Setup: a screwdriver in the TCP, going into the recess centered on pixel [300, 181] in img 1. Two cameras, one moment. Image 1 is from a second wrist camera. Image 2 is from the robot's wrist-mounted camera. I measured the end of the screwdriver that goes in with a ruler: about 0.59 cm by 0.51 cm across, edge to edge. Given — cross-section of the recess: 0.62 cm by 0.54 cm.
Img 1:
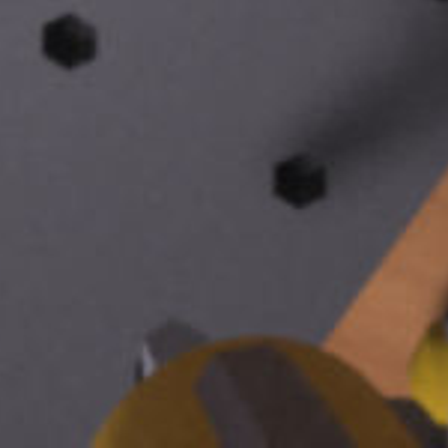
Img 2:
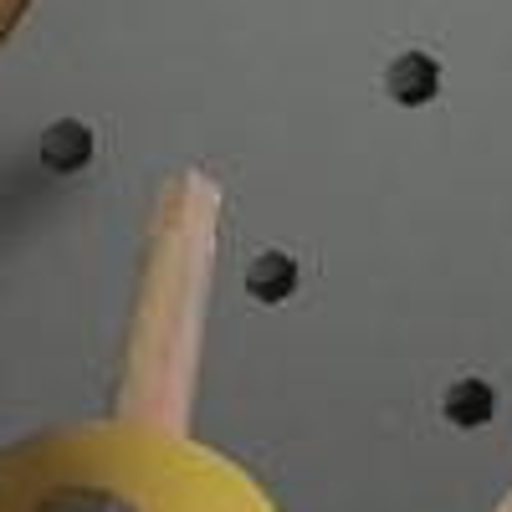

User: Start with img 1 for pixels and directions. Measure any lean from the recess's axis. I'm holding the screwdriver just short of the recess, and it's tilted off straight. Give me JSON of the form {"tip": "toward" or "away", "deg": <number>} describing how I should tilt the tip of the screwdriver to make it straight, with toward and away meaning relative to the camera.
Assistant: {"tip": "toward", "deg": 20}
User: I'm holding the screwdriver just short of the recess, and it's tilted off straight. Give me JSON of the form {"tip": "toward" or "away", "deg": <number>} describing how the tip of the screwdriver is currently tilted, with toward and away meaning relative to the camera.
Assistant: {"tip": "away", "deg": 20}
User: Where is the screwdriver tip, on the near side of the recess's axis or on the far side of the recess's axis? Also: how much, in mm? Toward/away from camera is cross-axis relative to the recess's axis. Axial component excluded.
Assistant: 2.4 mm to the far side
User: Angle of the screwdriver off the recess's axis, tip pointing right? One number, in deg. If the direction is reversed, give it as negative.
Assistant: -9
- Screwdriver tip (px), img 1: [173, 353]
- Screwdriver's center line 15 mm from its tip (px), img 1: [195, 400]
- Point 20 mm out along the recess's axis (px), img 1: [295, 287]
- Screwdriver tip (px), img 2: [189, 196]
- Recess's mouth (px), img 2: [66, 146]
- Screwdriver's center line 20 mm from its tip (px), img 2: [163, 335]
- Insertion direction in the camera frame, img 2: [0.01, -0.21, 0.98]
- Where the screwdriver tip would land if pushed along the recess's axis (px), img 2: [158, 133]
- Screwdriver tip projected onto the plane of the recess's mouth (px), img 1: [200, 193]
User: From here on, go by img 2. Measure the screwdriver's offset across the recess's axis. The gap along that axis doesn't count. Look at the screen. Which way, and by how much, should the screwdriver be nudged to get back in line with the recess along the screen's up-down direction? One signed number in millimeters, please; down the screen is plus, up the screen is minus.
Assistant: +1.4 mm
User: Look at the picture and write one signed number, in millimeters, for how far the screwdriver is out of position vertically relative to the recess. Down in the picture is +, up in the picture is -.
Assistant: -1.4 mm
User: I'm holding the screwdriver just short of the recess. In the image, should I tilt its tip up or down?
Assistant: Down
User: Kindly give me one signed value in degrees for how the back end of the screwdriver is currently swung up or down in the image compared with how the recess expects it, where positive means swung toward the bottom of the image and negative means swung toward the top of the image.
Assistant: +19°
